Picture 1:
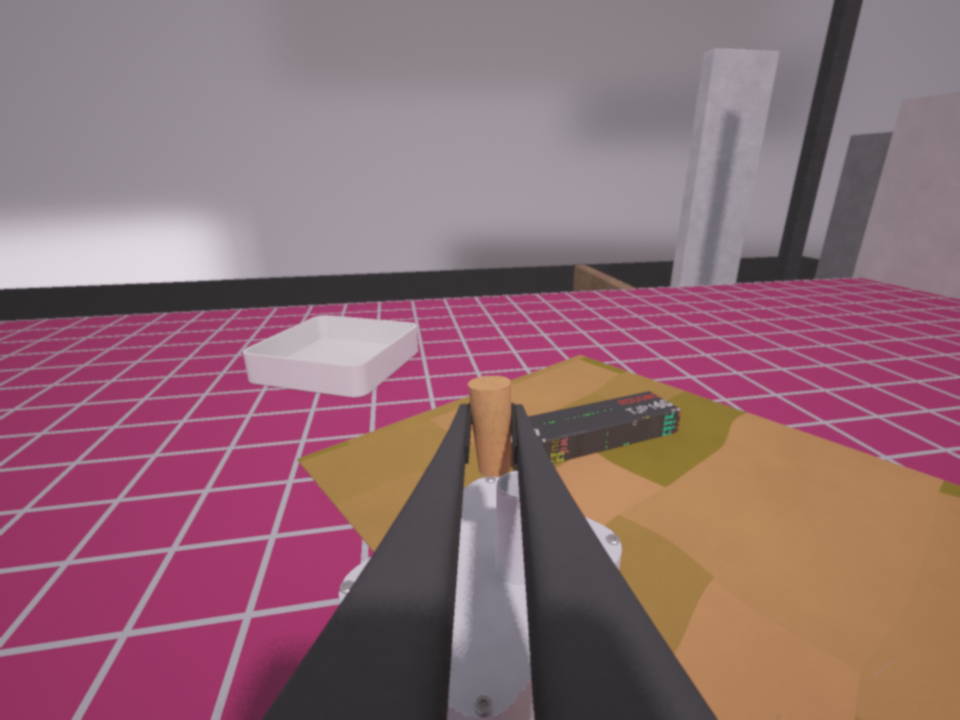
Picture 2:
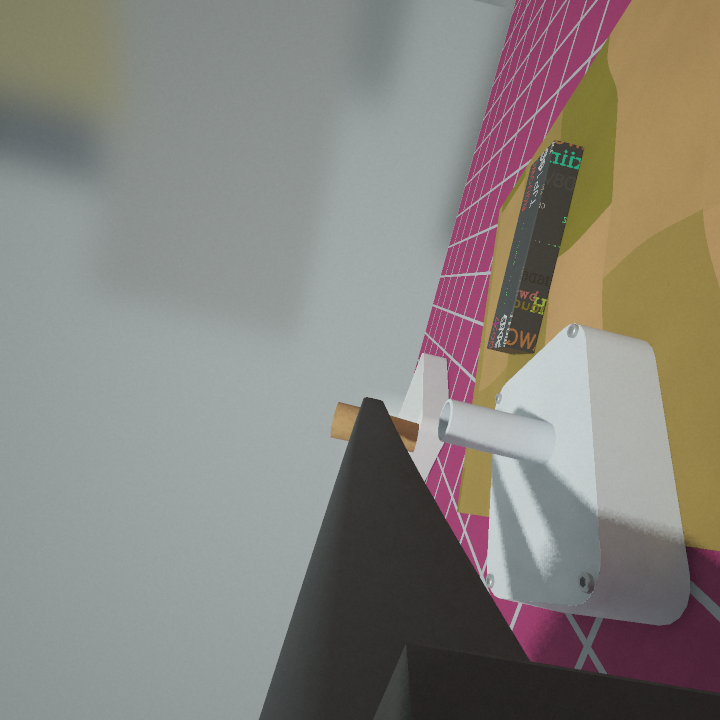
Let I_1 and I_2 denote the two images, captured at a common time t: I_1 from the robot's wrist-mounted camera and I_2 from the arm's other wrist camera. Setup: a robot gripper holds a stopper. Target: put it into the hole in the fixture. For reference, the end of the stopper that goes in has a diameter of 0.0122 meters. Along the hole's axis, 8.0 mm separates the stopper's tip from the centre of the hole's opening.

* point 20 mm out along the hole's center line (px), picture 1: [520, 431]
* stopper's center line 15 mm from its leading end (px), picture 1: [491, 425]
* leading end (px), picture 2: [415, 438]
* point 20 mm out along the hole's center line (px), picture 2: [388, 406]
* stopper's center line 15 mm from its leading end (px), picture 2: [374, 428]
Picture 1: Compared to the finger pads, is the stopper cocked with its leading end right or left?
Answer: right
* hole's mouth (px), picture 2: [444, 419]
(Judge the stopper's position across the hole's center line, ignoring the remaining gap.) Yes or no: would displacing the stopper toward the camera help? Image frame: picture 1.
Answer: No
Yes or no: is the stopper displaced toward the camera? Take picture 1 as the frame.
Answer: Yes
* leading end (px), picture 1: [494, 468]
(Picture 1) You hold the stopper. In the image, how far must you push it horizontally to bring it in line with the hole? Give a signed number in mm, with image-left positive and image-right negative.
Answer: -8.1 mm
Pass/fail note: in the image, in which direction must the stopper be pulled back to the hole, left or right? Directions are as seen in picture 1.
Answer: Right
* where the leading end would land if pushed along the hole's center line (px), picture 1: [494, 489]
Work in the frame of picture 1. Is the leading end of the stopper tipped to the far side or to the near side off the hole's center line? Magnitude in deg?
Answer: 4 degrees to the near side
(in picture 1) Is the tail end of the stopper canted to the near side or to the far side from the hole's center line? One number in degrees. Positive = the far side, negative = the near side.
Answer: +4
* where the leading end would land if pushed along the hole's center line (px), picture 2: [438, 443]
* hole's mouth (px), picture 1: [518, 484]
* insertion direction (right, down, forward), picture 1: [0.01, 0.93, 0.36]
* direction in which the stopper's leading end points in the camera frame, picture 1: [0.06, 0.96, 0.28]
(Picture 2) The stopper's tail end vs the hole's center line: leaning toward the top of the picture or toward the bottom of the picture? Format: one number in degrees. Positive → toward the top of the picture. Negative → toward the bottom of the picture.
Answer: -1
